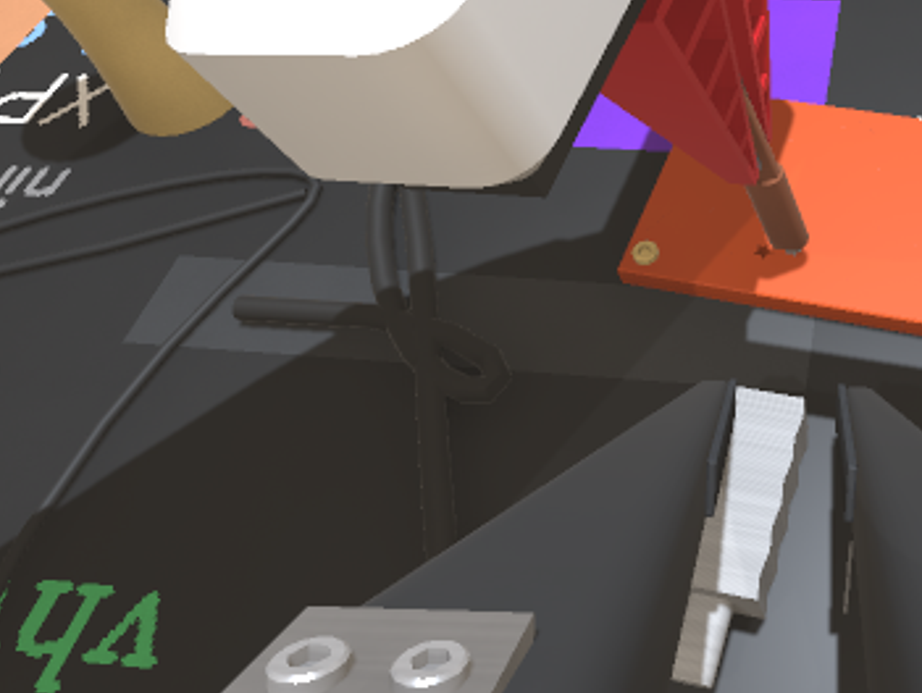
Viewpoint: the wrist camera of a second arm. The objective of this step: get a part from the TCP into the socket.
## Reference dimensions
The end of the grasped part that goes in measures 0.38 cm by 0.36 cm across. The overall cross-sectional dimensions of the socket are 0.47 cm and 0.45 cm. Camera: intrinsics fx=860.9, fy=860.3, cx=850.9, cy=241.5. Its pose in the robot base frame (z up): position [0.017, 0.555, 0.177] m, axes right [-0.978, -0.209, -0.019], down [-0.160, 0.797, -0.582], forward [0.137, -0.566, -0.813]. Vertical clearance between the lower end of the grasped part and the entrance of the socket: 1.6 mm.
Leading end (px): (794, 250)
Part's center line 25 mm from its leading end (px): (767, 185)
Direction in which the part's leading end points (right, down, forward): [0.18, 0.58, 0.80]
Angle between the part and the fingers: 0°
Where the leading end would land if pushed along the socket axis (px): (794, 254)

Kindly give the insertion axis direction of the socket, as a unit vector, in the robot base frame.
[0.00, 0.00, -1.00]

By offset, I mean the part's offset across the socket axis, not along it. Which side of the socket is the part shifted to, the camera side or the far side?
The camera side, 2.4 mm.

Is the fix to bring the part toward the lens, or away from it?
Away from the lens, 2.4 mm.

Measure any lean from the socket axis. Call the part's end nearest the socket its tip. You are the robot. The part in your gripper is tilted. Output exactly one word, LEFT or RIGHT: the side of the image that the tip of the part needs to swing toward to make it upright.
LEFT

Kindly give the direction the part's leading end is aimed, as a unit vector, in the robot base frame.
[-0.16, -0.03, -0.99]

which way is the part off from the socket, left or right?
right

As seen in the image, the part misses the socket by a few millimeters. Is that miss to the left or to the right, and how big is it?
To the right, 7.4 mm

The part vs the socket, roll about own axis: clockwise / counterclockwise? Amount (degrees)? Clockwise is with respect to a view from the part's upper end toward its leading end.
Hard to tell from this view: somewhere between 28° clockwise and 21° counterclockwise. I'd look again from closer, or from another side.

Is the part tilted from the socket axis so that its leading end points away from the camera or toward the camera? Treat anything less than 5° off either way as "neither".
neither

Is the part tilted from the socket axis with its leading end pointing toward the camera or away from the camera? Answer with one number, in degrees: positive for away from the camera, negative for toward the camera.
-2
